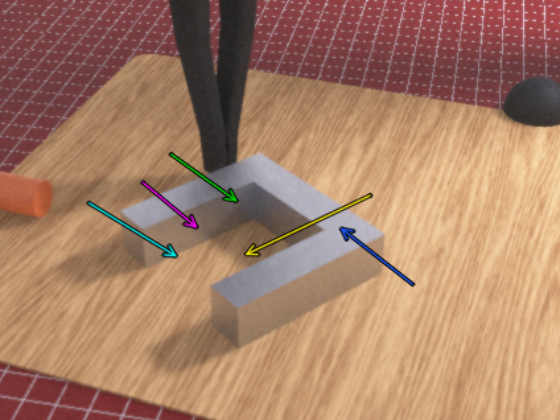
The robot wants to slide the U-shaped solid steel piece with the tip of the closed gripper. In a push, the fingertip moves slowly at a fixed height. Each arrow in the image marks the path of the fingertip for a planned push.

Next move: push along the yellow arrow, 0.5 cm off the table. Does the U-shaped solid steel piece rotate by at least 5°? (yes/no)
no
